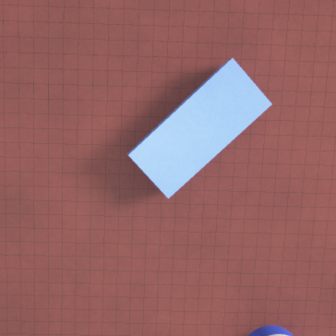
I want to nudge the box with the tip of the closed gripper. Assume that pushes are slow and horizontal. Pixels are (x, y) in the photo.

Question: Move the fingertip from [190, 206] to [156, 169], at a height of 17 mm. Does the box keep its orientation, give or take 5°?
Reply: No
